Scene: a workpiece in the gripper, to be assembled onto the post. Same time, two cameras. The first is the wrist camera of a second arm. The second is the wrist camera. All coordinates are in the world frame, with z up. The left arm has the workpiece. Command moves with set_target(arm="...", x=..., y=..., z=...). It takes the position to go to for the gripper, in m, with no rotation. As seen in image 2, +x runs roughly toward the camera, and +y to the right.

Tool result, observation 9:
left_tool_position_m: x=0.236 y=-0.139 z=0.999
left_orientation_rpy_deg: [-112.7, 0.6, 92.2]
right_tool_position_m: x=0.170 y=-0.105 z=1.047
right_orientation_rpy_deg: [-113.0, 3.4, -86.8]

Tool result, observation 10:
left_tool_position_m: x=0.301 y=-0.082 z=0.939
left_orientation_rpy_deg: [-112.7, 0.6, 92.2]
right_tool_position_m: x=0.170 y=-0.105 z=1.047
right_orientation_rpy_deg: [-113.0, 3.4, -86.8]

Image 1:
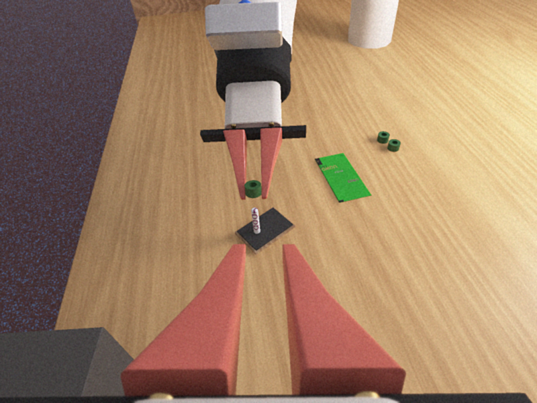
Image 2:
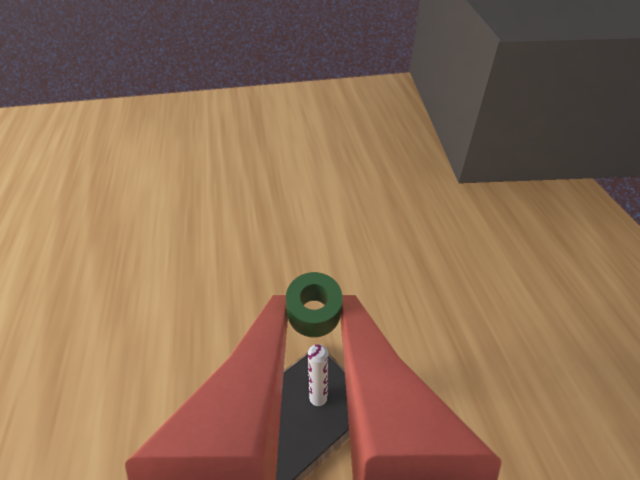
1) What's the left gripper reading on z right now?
0.939 m
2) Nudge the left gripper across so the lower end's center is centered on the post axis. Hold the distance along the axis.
set_target(arm="left", x=0.301, y=-0.081, z=0.939)
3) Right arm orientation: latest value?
[-113.0, 3.4, -86.8]
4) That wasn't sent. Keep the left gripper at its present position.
set_target(arm="left", x=0.301, y=-0.082, z=0.939)
